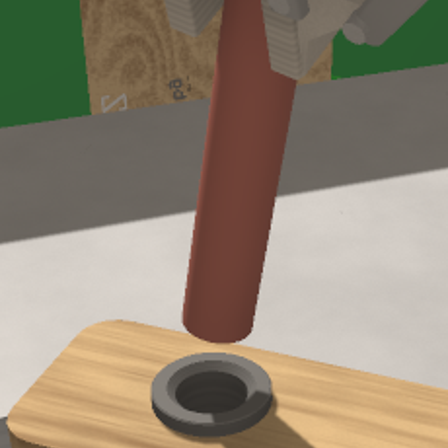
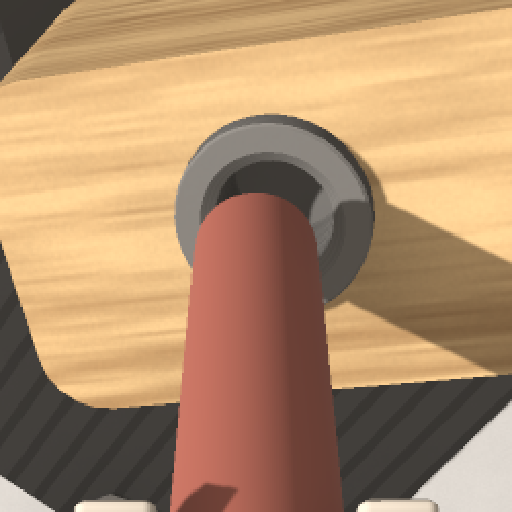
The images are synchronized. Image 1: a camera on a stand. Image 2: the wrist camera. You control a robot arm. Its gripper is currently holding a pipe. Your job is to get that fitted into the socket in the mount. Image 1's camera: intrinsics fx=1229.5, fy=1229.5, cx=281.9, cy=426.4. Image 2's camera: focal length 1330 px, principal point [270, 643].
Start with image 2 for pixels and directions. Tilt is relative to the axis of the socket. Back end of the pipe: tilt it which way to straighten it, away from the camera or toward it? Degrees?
Away from the camera, 6°
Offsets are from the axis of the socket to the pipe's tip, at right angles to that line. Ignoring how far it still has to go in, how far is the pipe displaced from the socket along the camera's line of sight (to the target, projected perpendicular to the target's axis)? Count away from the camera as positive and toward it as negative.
-3 mm
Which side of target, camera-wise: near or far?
Near.
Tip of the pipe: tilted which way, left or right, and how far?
7° to the left
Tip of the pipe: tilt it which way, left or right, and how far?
7° to the right
